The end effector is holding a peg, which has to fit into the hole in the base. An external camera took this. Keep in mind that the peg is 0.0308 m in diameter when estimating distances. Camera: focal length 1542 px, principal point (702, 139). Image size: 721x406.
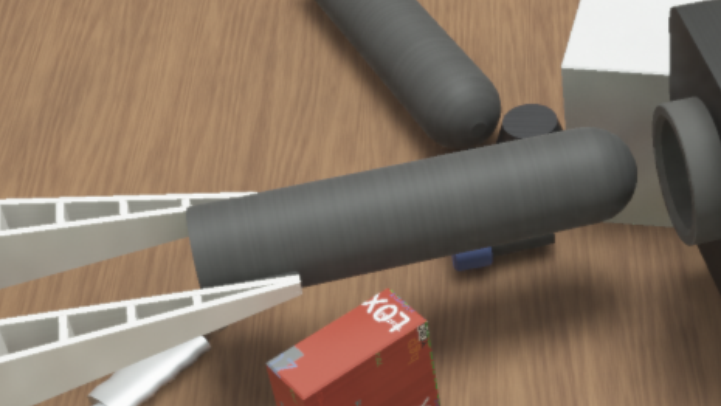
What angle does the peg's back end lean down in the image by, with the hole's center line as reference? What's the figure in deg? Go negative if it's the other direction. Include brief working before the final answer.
Leading end at (634, 165)
50 mm back along its center line: (479, 198)
If it were straight, that would be at (479, 199)
The difference has a component of 0.7 px up in the image
At about 3.23 px/mm, that's 0.7 / 3.23 = 0.2 mm
Its back end leans asin(0.2 / 50) = 0° that way
Answer: 0
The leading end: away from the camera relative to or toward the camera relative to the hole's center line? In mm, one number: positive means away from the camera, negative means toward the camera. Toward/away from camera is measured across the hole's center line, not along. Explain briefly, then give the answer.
Leading end at (634, 165), hole at (673, 175)
Gap along the axis ≈ 2.3 mm
Pushed straight in, it lands at (641, 164)
Its miss has a component of 28.2 px away from the camera
Scale that way ≈ 0.7 px/mm
Offset = 28.2 / 0.7 = 40.3 mm
Answer: 40.3
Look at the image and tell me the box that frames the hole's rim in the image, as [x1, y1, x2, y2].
[656, 120, 690, 230]
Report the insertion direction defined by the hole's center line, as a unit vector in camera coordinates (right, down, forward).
[0.95, -0.20, 0.24]
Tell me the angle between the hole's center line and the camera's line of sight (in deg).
77
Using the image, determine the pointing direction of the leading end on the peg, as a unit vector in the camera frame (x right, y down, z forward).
[0.95, -0.20, 0.25]
